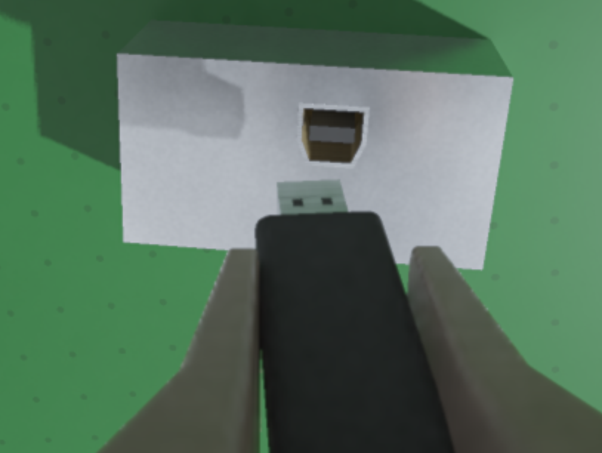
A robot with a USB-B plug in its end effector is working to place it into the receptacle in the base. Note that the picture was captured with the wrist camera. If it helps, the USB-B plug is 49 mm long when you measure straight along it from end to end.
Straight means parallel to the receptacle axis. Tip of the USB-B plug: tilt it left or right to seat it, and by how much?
Right by 9°
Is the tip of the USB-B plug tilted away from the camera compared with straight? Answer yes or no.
no
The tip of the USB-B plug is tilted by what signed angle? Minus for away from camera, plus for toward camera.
+5°
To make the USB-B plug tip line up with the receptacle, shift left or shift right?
right
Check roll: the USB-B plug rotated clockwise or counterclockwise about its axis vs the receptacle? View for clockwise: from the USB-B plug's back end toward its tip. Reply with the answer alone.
counterclockwise
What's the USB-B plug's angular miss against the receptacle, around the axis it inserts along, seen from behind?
3 degrees counterclockwise
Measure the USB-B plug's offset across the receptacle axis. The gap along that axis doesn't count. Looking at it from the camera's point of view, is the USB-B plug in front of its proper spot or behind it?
behind
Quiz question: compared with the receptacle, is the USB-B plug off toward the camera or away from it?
Away from it
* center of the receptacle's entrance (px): (331, 136)
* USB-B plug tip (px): (307, 205)
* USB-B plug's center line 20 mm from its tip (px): (325, 296)
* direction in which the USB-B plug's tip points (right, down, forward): [-0.05, -0.51, 0.86]
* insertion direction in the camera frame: [0.10, -0.42, 0.90]
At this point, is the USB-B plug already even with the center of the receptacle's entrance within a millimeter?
no
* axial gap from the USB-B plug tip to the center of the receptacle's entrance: 16.0 mm
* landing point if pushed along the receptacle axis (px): (313, 160)
